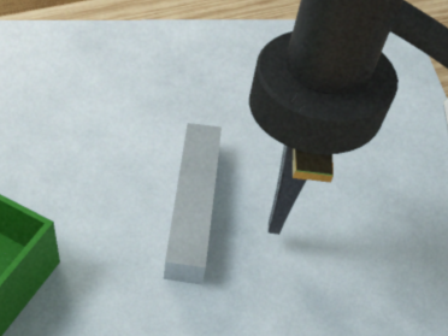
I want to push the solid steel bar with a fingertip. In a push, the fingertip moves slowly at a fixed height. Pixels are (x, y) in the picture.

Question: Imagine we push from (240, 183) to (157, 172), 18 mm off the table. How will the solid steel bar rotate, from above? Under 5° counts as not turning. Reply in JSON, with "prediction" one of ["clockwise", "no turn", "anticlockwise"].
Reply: {"prediction": "anticlockwise"}
